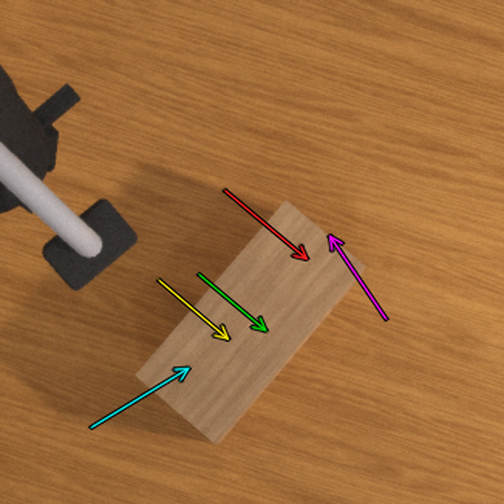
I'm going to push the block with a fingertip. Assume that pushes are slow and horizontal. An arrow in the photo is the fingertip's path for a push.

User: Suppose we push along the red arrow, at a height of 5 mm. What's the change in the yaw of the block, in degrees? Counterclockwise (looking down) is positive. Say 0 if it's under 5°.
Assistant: -21
